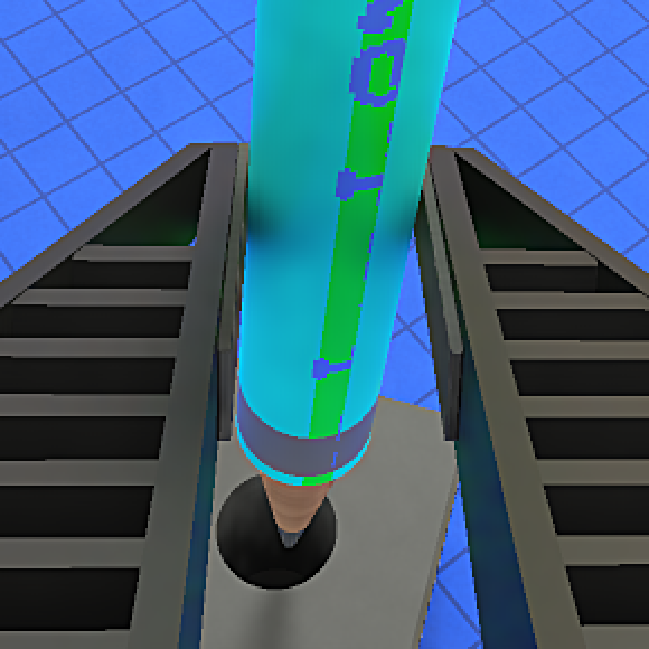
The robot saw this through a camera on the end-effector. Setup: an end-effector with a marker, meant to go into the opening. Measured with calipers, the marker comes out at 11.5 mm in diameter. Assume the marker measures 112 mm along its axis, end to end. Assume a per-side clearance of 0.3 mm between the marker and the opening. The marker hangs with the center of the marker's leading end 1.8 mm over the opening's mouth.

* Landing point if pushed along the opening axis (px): (288, 548)
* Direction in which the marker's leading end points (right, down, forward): [-0.11, 0.63, 0.76]

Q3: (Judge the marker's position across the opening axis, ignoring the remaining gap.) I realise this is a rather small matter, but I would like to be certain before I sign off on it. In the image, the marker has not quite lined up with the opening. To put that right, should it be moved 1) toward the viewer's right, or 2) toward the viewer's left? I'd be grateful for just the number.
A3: 2
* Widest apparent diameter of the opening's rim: 122 px
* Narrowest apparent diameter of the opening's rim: 117 px

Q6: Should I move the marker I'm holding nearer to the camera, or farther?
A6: I should move it farther.

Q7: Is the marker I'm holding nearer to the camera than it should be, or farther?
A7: It's nearer than it should be.
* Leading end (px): (289, 541)
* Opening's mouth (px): (276, 529)

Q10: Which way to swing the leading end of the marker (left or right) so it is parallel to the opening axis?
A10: Right
